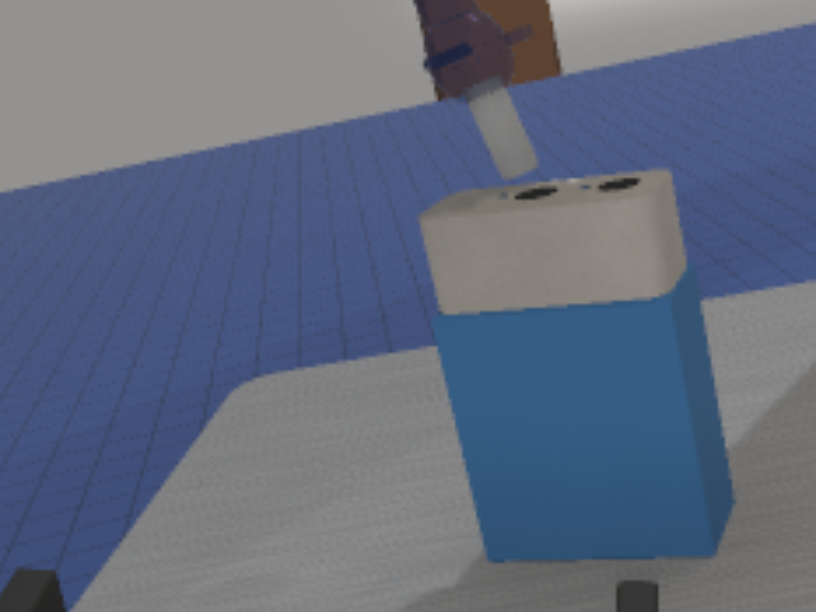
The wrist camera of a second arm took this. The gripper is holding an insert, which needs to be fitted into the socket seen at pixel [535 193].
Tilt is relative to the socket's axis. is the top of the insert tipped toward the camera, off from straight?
no
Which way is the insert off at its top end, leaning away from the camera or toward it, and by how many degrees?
Away from the camera, 7°
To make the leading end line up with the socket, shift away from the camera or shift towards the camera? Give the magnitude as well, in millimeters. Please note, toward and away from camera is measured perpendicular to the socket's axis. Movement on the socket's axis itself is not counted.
Hard to tell from this view: somewhere between 15.0 mm towards and 0.0 mm. A closer look or another angle would help.
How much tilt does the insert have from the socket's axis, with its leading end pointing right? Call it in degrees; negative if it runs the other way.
13
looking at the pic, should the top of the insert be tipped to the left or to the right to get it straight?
right
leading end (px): (521, 173)
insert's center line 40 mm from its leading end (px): (449, 12)
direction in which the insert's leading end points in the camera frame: [0.39, 0.90, 0.18]
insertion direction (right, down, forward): [0.17, 0.94, 0.29]
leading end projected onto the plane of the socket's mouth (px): (523, 183)
